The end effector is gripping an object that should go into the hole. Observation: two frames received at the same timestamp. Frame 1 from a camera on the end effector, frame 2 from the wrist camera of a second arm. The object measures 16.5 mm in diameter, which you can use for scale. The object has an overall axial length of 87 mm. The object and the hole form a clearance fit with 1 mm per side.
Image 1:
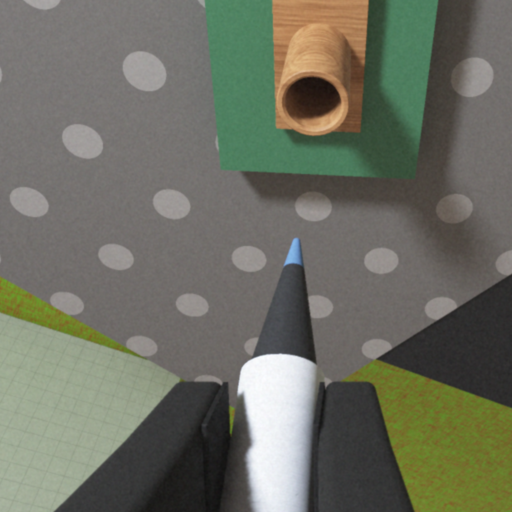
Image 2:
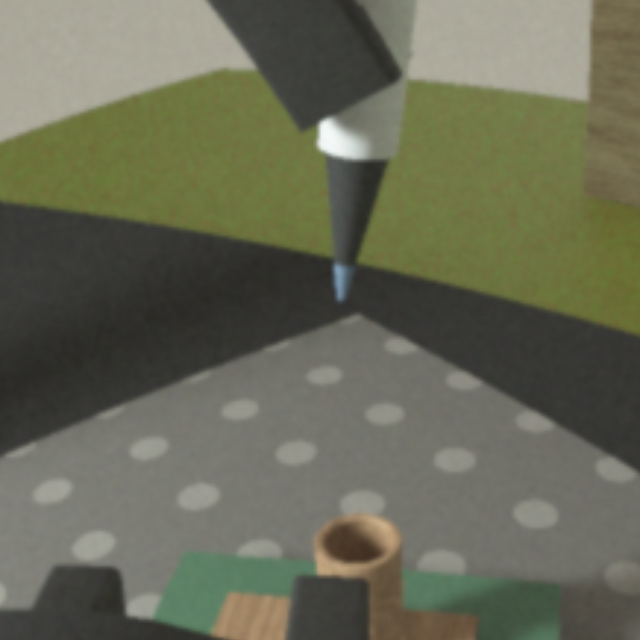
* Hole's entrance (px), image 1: [313, 104]
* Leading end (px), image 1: [296, 240]
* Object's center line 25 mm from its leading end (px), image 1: [287, 328]
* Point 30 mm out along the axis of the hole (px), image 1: [306, 152]
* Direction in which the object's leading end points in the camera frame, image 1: [0.01, -0.73, 0.68]
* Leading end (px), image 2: [341, 298]
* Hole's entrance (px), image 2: [358, 539]
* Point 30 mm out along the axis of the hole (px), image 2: [351, 447]
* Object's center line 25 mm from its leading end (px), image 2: [352, 196]
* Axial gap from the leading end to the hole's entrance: 70.6 mm
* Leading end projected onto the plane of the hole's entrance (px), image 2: [357, 538]
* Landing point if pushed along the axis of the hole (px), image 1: [314, 104]
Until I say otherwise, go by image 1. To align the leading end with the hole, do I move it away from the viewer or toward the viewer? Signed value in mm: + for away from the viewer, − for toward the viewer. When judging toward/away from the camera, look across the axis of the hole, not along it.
0.2
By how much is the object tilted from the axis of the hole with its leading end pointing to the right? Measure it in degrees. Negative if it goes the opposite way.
-1.2
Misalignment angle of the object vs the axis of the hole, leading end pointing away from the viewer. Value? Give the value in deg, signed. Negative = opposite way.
-9.1
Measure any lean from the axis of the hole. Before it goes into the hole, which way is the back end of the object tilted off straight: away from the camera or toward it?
The back end is tilted 9.1° away from the camera.
